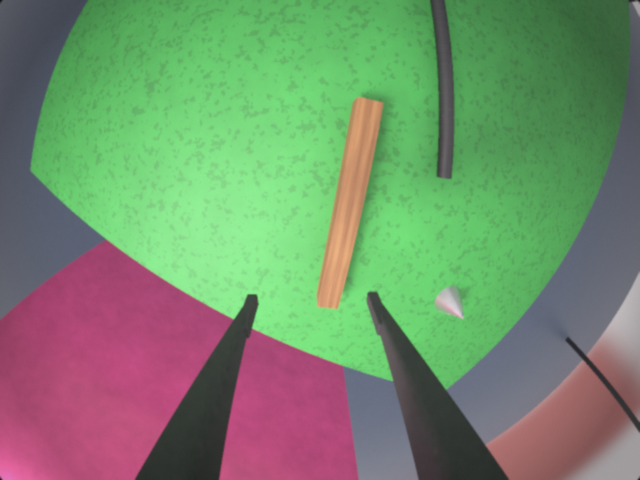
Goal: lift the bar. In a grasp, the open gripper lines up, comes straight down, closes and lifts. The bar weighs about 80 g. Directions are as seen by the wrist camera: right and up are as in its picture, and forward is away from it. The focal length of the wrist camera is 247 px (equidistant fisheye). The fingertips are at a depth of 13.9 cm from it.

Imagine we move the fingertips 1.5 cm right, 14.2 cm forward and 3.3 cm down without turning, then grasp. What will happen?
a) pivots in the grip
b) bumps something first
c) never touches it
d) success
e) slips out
d

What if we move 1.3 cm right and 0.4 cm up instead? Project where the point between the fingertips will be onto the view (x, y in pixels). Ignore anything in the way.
(334, 291)

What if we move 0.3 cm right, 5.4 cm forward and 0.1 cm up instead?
(318, 282)

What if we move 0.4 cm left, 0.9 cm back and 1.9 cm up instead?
(304, 268)

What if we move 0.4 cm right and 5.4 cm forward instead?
(319, 282)

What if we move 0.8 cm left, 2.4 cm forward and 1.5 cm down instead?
(301, 312)

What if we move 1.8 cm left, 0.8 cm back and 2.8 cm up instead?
(277, 250)

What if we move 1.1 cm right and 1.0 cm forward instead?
(331, 295)

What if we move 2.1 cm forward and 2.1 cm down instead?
(313, 322)
